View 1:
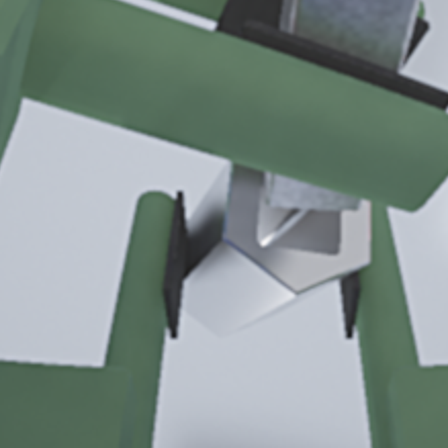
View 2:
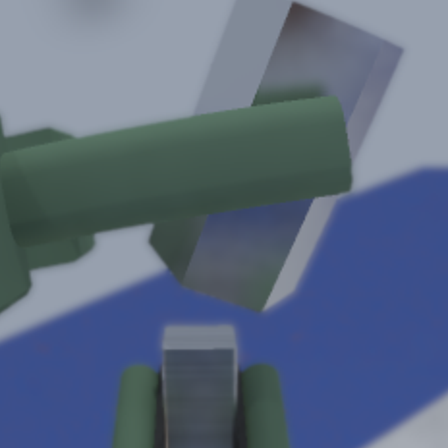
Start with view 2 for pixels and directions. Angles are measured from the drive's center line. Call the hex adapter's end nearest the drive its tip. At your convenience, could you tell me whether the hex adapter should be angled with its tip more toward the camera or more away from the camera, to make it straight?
Toward

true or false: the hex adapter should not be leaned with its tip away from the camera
true

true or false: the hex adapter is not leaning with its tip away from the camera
false

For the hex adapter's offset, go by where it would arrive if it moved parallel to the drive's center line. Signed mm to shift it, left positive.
3 mm

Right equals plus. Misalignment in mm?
3 mm

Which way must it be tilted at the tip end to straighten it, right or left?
right

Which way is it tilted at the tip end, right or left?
left

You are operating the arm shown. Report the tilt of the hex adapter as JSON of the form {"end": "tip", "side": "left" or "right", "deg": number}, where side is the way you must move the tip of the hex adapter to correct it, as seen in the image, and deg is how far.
{"end": "tip", "side": "right", "deg": 20}
